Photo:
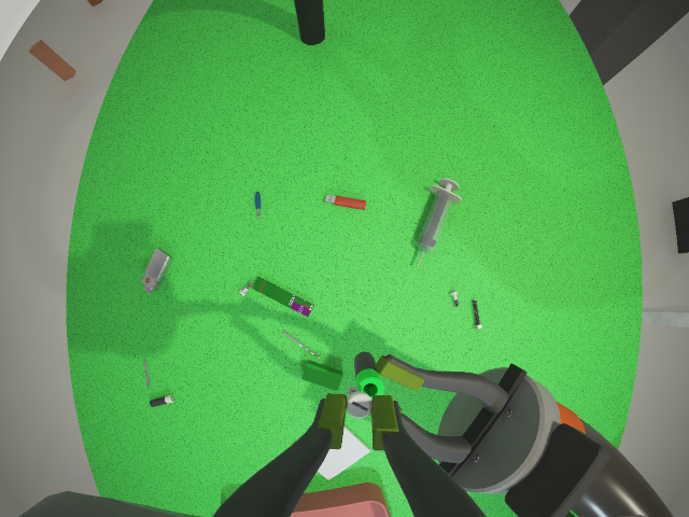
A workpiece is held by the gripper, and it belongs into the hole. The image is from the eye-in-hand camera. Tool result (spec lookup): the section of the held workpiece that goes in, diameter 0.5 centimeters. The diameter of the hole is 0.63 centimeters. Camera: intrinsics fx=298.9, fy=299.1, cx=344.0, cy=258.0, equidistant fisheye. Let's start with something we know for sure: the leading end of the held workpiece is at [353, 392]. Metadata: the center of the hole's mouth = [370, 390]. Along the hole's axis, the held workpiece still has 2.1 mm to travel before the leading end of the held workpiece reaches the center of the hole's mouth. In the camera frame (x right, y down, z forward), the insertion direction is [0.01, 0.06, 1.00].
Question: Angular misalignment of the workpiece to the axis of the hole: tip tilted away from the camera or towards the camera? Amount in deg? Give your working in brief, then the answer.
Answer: Tip at [353, 392]
10 mm back along its center line: [356, 398]
If it were straight, that would be at [353, 401]
The difference has a component of 2.3 px towards the camera
At about 2.32 px/mm, that's 2.3 / 2.32 = 1.0 mm
Its tail end leans asin(1.0 / 10) = 6° that way, so its tip points away from the camera
So: Away, 6°
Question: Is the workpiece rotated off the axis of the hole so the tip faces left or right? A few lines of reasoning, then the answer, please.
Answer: Tip at [353, 392]
10 mm back along its center line: [356, 398]
If it were straight, that would be at [353, 401]
The difference has a component of 3.0 px right
At about 2.62 px/mm, that's 3.0 / 2.62 = 1.1 mm
Its tail end leans asin(1.1 / 10) = 6° that way, so its tip points left
So: Left
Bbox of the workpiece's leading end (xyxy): [347, 386, 358, 397]
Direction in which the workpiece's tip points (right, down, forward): [-0.09, 0.18, 0.98]
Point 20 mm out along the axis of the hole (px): [374, 409]
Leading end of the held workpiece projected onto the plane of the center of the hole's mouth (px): [353, 390]
